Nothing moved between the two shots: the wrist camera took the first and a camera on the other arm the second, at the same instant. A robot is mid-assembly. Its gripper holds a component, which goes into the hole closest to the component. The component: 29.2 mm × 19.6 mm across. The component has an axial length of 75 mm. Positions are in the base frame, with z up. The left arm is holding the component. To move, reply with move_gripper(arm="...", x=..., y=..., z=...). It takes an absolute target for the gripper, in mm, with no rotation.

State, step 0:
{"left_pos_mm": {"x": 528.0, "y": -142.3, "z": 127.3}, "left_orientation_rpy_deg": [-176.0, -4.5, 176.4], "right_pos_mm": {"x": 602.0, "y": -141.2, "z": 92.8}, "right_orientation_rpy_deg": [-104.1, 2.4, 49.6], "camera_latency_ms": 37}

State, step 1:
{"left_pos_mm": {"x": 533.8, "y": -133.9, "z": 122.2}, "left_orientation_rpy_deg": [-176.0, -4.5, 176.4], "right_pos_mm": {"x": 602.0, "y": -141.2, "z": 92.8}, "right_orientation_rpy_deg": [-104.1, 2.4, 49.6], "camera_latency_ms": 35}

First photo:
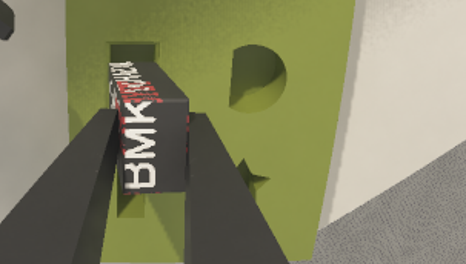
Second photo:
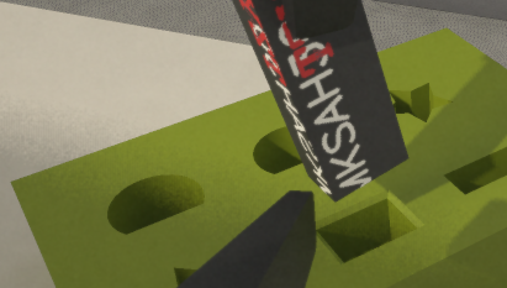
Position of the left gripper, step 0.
{"x": 528.0, "y": -142.3, "z": 127.3}

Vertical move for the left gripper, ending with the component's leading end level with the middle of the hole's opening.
move_gripper(arm="left", x=533.8, y=-133.9, z=96.5)
